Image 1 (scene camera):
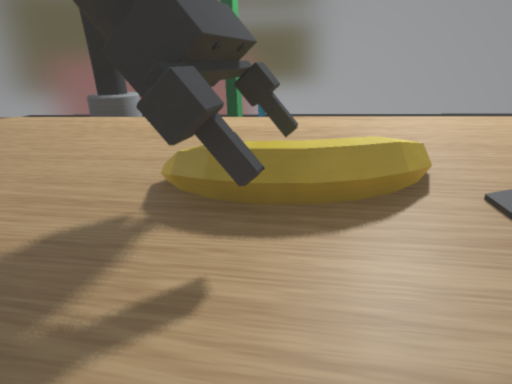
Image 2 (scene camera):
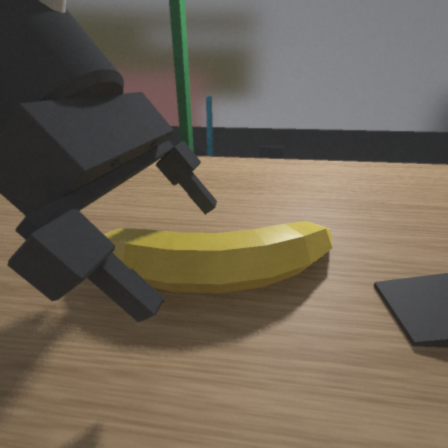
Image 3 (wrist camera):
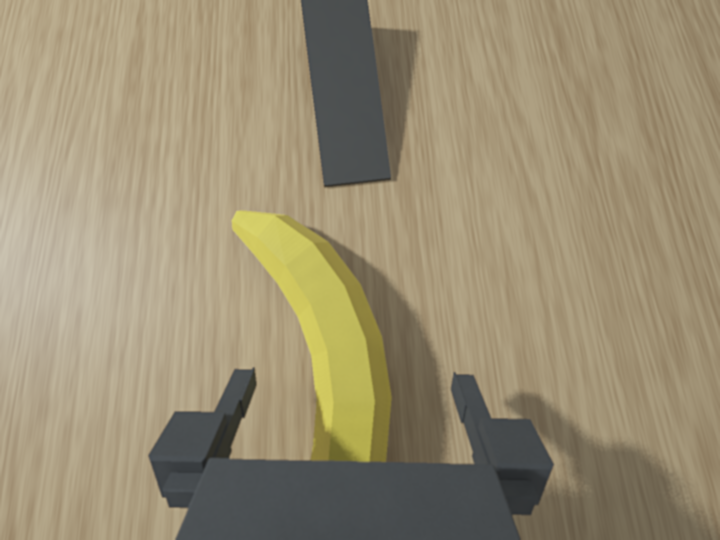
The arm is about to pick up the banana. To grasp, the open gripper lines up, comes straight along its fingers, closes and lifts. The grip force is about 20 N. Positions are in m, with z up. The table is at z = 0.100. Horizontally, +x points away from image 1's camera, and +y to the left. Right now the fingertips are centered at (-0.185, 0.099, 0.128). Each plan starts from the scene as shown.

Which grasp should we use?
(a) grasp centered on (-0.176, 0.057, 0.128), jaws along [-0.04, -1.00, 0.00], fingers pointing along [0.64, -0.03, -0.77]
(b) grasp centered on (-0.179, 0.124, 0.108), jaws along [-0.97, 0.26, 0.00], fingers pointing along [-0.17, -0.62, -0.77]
(b)

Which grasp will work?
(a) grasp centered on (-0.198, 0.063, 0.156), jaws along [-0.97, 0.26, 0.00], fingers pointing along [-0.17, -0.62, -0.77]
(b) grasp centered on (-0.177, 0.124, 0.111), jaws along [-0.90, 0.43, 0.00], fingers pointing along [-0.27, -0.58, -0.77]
(b)
